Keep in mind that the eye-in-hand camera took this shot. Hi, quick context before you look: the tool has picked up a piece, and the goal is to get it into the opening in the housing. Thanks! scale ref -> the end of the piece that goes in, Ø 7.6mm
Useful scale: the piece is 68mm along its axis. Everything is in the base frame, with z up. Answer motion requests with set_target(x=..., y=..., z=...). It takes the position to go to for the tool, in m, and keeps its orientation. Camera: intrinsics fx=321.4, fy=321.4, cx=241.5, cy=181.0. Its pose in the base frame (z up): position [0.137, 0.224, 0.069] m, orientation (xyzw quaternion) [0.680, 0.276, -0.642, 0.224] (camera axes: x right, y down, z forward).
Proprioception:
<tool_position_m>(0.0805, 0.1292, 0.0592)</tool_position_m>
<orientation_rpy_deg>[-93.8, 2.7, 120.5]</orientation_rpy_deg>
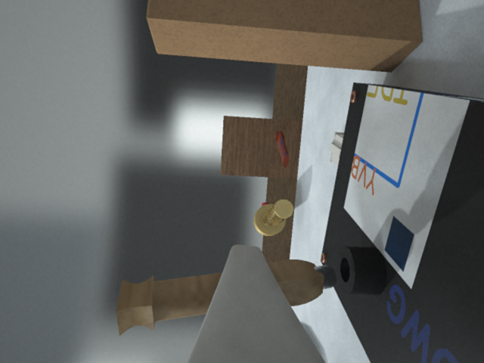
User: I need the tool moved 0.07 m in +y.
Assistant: set_target(x=0.0805, y=0.1992, z=0.0592)

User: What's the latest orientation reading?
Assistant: [-93.8, 2.7, 120.5]
